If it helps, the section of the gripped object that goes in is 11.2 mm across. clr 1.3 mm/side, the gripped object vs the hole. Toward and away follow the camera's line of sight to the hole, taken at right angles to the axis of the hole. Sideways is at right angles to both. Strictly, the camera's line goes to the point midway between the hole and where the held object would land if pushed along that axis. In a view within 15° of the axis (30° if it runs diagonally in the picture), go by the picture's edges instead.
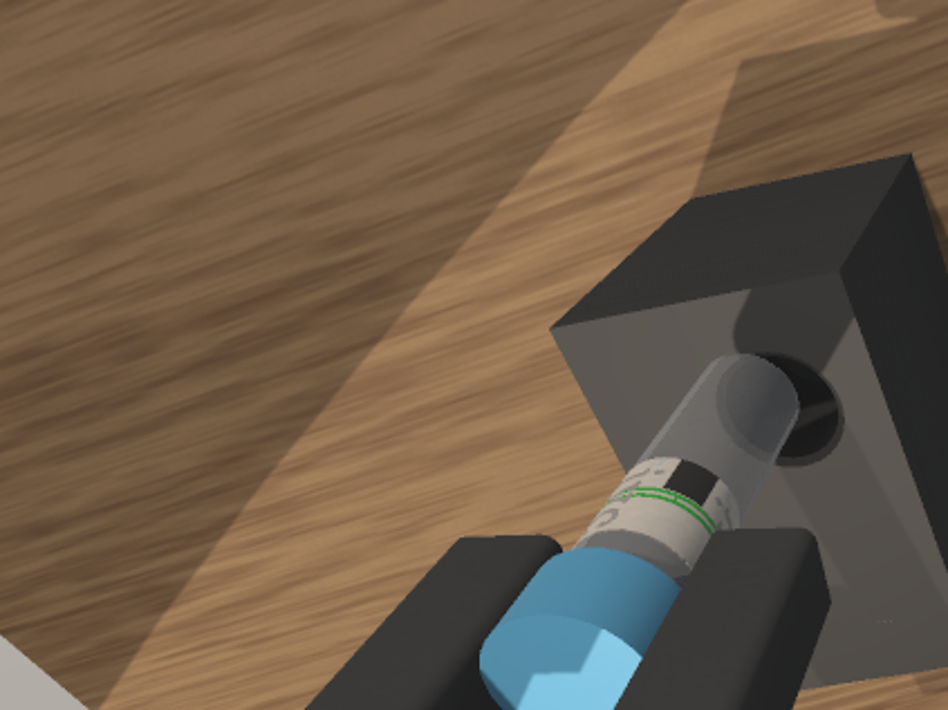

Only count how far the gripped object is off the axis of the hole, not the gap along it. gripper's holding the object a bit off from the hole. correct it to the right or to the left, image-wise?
to the right
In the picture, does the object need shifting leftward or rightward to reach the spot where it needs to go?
It needs shifting rightward.
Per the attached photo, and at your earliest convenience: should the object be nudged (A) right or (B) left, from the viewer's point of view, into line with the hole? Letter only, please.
A
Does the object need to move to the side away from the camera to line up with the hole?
Yes
